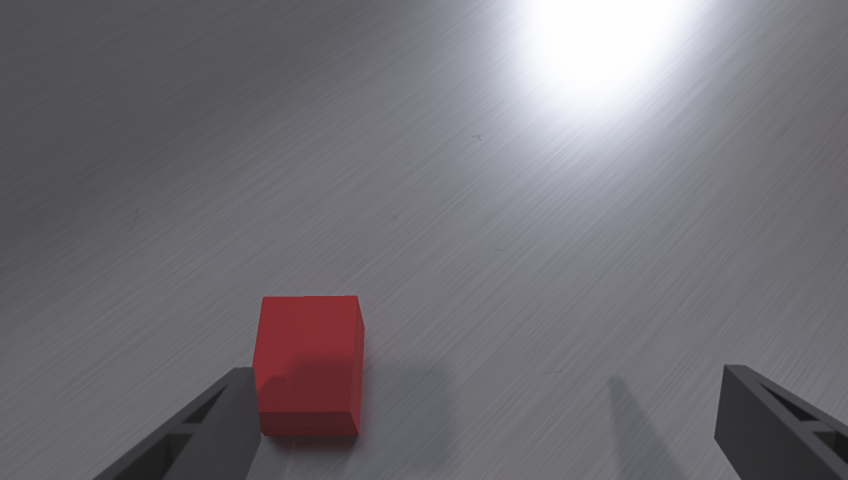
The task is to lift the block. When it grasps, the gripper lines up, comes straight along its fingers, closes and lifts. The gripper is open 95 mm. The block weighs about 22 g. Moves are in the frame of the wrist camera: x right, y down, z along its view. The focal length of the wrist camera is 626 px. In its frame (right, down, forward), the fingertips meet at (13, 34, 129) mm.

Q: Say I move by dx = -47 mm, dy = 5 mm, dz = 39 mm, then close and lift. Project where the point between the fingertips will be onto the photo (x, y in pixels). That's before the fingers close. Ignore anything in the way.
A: (298, 385)

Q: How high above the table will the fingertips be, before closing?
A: 33 mm

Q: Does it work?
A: No.

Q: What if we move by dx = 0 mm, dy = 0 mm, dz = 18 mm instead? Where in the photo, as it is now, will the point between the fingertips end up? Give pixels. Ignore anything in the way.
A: (479, 383)

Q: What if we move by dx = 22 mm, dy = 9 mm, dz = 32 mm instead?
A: (560, 404)

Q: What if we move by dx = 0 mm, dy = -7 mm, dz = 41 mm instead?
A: (471, 338)
